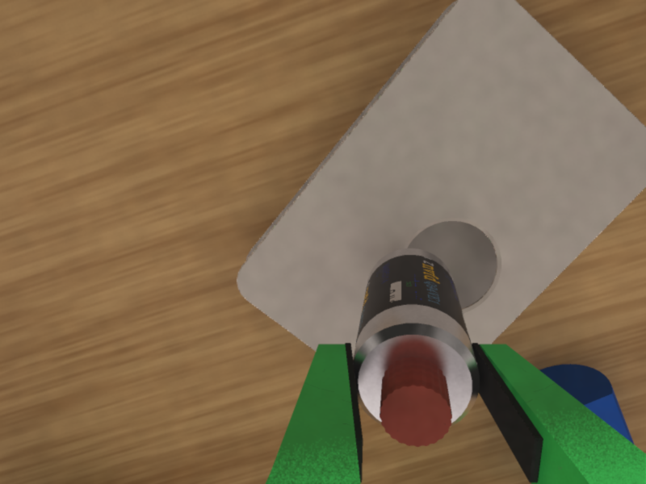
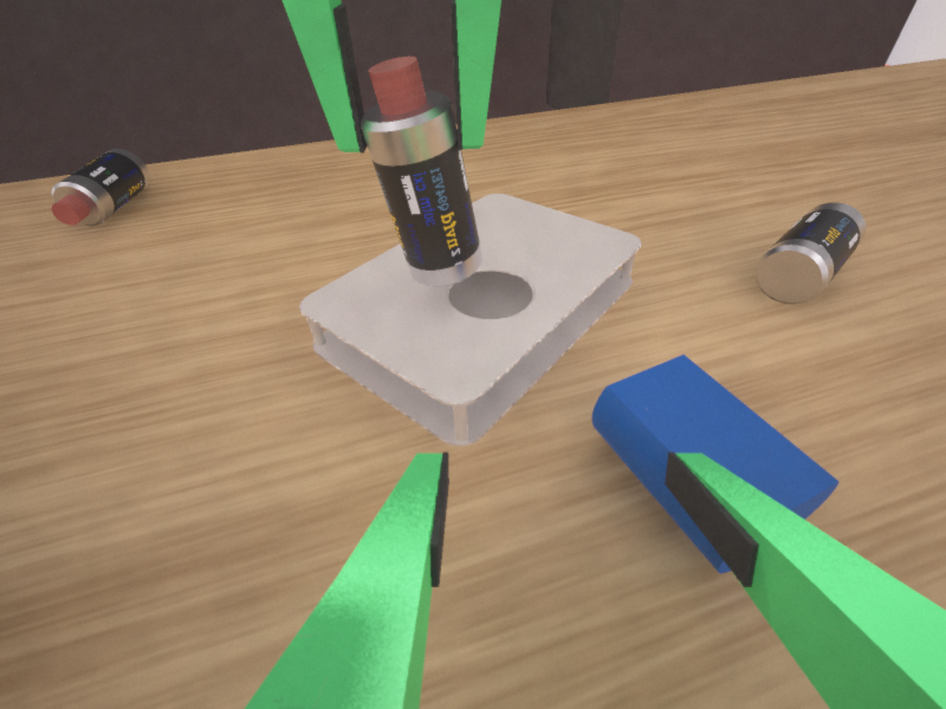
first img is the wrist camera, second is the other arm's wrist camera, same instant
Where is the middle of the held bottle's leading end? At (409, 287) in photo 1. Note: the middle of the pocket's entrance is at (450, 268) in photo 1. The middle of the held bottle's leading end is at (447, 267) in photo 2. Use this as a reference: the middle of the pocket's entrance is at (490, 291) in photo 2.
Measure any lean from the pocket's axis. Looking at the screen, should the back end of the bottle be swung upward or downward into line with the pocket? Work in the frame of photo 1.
upward
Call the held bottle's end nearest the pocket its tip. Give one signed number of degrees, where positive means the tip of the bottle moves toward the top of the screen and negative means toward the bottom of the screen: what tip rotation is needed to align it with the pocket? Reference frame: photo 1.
-2
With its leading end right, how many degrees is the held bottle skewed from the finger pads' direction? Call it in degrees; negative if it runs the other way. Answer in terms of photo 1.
9
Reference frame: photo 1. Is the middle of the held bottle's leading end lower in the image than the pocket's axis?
yes
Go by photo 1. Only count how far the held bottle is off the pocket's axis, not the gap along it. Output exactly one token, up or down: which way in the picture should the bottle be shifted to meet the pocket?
up
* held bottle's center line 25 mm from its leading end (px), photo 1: (411, 316)
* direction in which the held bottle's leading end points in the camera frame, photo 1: [0.15, -0.28, 0.95]
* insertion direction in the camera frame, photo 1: [0.00, -0.25, 0.97]
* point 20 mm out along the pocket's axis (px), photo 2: (490, 251)
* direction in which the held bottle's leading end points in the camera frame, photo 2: [0.18, 0.70, 0.69]
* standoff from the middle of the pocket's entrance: 15 mm
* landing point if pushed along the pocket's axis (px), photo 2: (449, 295)
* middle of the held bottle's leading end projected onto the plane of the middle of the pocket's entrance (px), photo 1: (403, 274)
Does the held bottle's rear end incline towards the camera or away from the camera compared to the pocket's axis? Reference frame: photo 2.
towards
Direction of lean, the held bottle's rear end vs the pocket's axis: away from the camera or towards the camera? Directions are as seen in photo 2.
towards
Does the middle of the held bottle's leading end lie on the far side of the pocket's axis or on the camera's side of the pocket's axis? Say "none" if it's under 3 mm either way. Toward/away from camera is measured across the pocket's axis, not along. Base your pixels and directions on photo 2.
none
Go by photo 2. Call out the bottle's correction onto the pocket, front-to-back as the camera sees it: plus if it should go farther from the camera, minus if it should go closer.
+2 mm
